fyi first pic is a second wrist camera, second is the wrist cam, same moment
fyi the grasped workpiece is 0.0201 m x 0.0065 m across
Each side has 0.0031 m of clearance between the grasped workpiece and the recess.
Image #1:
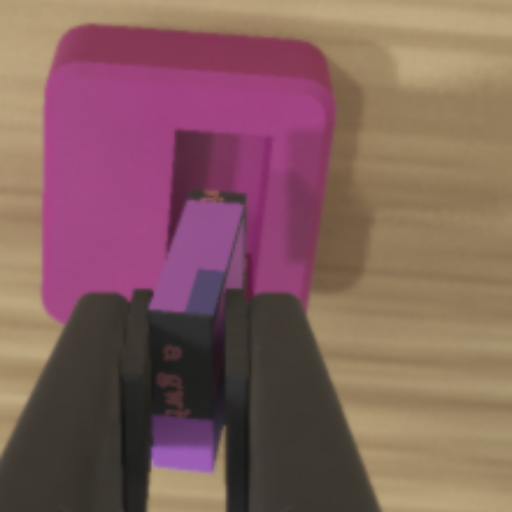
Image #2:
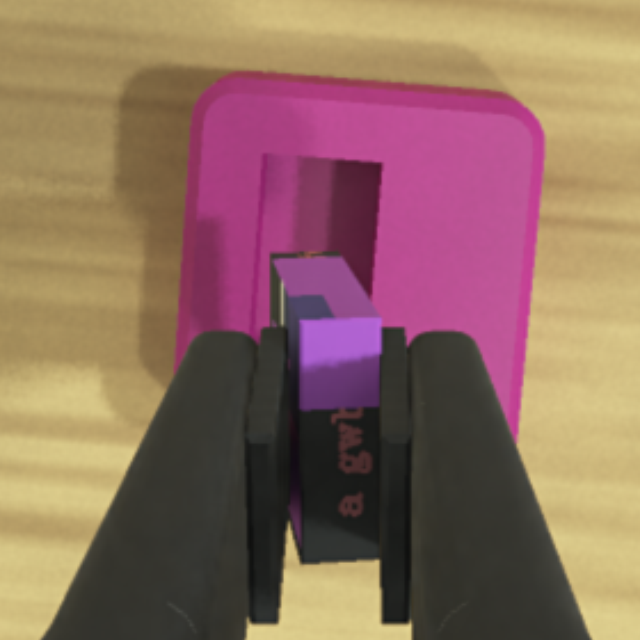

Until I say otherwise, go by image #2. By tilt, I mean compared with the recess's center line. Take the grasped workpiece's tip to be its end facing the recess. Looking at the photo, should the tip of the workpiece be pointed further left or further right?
It should be pointed further right.

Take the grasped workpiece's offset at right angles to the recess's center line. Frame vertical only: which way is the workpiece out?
Toward the bottom

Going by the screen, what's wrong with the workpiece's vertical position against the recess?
It's low

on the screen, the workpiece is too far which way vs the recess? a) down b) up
a

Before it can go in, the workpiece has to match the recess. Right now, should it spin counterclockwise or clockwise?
clockwise

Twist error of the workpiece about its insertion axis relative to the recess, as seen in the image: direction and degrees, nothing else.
counterclockwise 5°

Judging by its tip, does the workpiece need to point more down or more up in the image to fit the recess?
down
